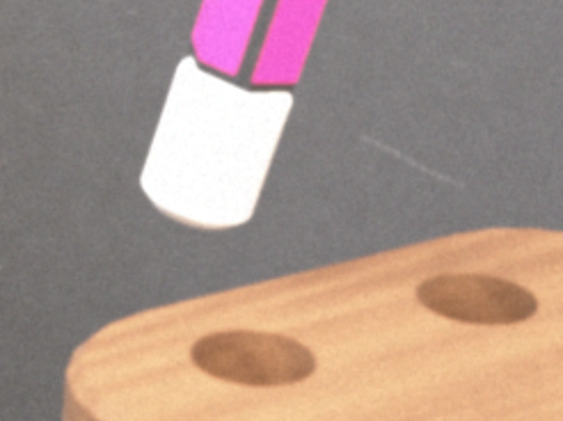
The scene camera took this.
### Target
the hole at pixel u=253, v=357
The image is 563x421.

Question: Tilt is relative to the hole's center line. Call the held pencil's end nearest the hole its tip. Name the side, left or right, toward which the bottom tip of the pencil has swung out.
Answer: left
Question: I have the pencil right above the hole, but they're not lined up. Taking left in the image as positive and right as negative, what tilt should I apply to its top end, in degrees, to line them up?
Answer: 13°
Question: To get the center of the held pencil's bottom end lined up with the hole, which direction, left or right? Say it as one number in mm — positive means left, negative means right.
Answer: -5.2
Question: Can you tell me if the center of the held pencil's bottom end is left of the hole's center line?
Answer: Yes
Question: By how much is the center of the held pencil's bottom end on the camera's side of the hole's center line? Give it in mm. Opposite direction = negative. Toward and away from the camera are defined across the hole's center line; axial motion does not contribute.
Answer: -15.1
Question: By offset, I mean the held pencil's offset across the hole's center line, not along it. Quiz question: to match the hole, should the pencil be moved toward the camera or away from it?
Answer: Toward it
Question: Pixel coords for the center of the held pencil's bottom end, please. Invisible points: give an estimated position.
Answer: [192, 208]
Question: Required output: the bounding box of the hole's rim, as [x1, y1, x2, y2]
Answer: [189, 329, 317, 386]
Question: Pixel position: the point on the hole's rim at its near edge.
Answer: [251, 386]
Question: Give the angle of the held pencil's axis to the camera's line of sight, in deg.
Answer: 68
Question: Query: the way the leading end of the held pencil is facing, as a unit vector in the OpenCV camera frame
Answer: [-0.26, 0.80, 0.53]
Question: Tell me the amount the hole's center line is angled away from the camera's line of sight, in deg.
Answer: 64
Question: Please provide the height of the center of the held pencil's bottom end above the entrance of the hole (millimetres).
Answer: 3.8
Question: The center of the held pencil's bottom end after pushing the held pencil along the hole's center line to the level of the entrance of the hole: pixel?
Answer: [187, 257]
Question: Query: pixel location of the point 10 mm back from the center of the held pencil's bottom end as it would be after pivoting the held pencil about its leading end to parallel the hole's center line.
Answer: [205, 73]
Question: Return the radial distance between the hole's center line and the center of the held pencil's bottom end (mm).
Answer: 16.0
